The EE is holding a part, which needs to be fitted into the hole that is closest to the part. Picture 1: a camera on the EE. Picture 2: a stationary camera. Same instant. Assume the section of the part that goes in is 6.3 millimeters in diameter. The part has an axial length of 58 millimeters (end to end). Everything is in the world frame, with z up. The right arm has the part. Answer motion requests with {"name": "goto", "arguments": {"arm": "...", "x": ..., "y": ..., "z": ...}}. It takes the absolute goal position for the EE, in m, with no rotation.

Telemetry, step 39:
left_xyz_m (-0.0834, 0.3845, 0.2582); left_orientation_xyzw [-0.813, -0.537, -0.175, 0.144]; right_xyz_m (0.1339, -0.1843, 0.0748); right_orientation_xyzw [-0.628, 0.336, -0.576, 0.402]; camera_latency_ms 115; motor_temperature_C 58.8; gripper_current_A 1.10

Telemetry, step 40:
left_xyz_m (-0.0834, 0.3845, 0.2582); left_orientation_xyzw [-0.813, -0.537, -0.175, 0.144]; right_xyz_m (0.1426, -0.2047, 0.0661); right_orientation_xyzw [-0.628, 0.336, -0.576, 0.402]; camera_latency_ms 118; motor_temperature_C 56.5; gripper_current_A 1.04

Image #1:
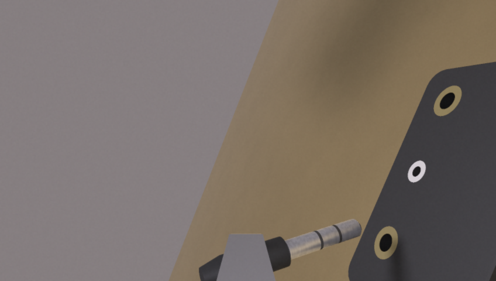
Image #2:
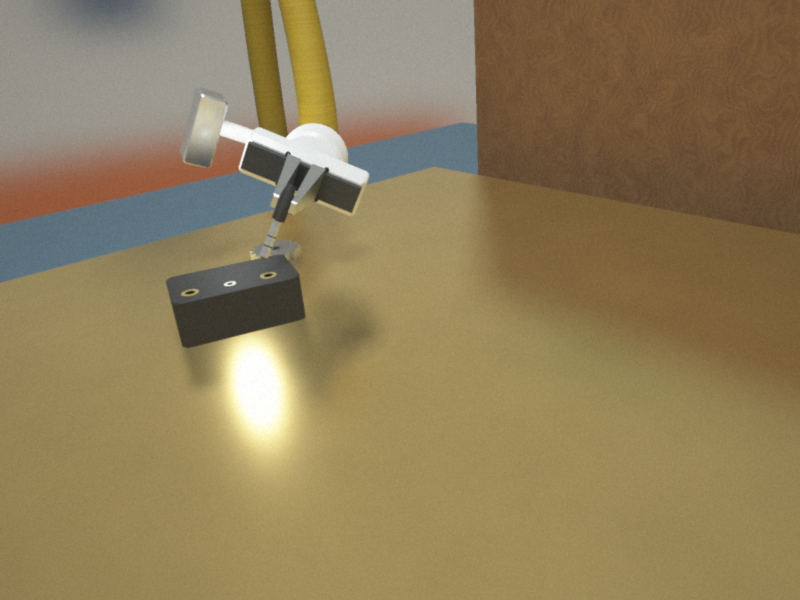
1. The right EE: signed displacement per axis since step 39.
(0.0087, -0.0204, -0.0087)

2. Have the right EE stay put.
{"name": "goto", "arguments": {"arm": "right", "x": 0.1426, "y": -0.2047, "z": 0.0661}}

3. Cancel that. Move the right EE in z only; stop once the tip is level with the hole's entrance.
{"name": "goto", "arguments": {"arm": "right", "x": 0.1426, "y": -0.2047, "z": 0.0525}}
